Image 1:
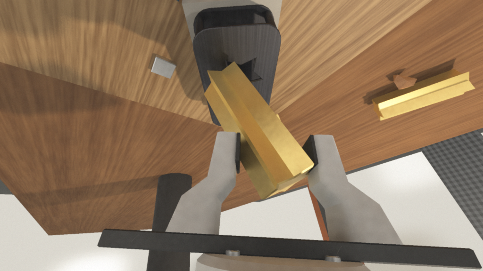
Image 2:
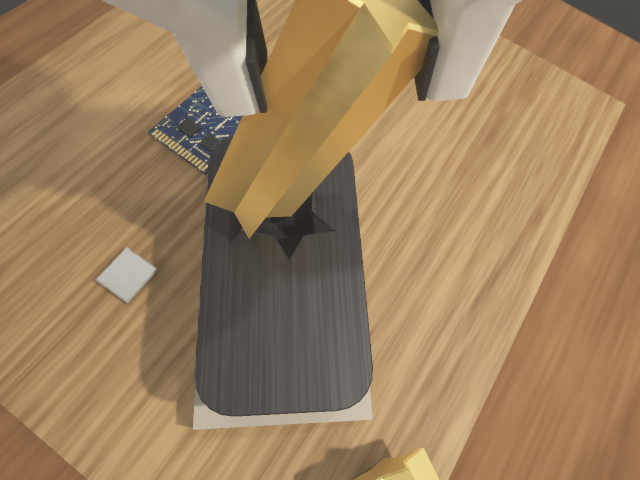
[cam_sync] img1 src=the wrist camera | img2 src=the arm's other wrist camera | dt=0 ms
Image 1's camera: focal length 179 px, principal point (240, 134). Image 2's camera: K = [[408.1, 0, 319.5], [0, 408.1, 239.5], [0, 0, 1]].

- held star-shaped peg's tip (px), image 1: (222, 80)
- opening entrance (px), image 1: (241, 75)
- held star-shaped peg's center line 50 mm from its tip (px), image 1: (259, 136)
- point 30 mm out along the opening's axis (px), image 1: (246, 108)
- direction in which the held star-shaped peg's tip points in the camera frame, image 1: [-0.45, -0.75, 0.48]
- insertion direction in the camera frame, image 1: [-0.11, -0.86, 0.50]
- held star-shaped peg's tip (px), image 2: (249, 197)
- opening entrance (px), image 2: (288, 216)
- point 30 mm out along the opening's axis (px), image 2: (291, 170)
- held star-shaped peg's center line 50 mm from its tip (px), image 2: (312, 98)
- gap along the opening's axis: 7.2 mm
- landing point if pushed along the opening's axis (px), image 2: (250, 207)
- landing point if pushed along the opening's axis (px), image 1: (222, 73)
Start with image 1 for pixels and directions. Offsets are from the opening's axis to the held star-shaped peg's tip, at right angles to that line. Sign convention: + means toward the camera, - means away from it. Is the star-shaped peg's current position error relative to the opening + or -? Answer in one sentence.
The error is +.
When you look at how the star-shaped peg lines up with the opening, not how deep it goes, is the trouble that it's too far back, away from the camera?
No
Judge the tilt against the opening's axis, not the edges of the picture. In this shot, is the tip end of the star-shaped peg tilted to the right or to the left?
It's tilted to the left.
